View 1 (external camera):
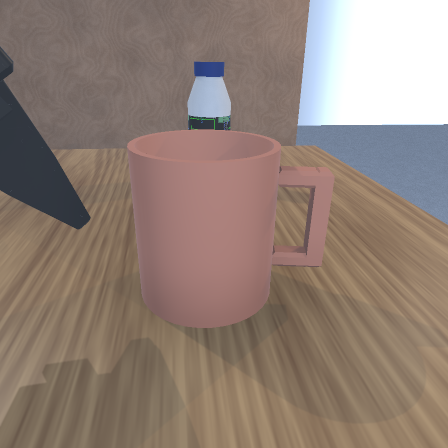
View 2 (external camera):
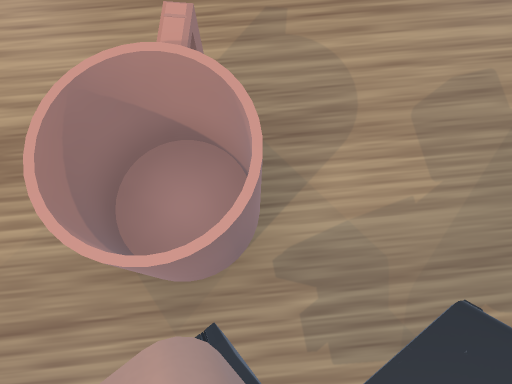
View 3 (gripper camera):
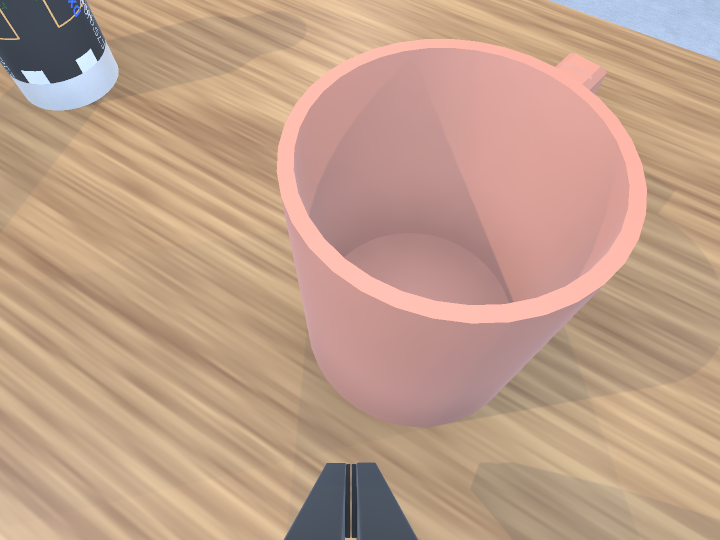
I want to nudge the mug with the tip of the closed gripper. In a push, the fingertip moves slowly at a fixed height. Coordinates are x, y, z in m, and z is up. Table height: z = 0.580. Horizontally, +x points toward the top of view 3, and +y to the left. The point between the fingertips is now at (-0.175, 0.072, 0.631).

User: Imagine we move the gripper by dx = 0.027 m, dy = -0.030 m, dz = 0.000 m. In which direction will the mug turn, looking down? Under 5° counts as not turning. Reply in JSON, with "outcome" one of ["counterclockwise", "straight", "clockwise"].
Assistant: {"outcome": "counterclockwise"}
